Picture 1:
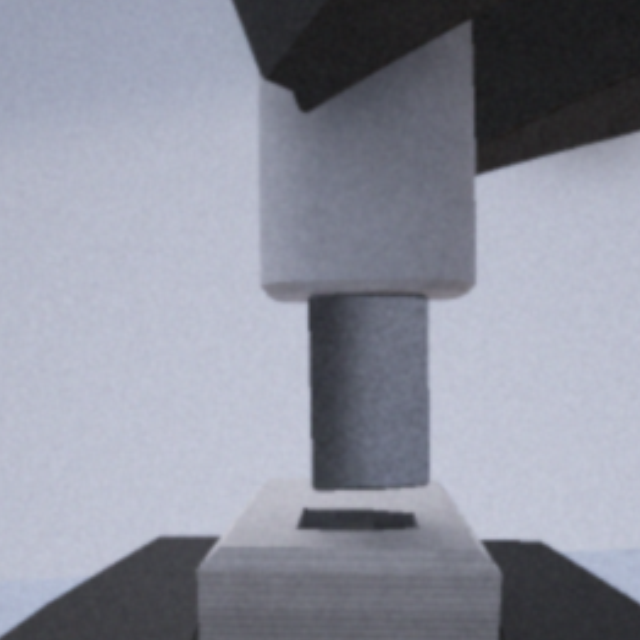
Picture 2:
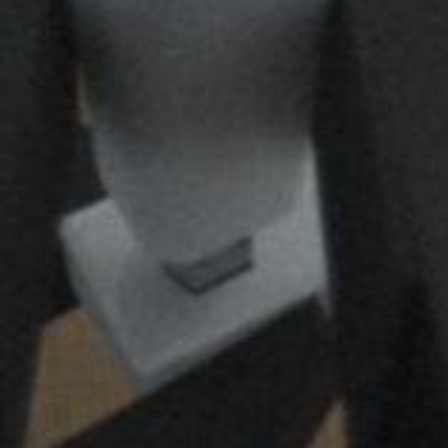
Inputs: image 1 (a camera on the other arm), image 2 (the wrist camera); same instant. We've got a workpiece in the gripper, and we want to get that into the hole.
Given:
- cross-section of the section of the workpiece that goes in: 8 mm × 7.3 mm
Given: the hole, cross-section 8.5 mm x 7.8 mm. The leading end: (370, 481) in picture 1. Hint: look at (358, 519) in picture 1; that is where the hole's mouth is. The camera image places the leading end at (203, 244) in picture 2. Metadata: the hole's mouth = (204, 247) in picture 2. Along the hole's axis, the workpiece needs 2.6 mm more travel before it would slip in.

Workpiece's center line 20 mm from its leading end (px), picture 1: (365, 174)
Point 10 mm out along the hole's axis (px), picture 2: (205, 197)
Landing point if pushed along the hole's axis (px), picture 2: (202, 256)
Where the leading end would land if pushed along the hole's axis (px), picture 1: (369, 520)
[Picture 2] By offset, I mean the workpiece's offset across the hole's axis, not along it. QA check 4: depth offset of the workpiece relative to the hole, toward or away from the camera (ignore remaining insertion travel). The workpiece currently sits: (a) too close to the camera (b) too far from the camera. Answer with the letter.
a
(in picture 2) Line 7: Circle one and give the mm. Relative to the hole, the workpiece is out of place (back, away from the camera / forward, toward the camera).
Forward, toward the camera, 1 mm
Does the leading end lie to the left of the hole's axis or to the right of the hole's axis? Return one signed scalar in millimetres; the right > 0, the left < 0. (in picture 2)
0
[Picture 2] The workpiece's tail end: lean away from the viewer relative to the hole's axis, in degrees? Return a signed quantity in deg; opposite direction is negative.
1.5
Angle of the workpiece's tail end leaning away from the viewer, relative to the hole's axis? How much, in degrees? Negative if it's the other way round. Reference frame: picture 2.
1.5
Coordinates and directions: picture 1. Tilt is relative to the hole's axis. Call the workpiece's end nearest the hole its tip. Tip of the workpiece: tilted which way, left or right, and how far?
2.0° to the right
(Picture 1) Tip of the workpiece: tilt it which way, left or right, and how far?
2.0° to the left
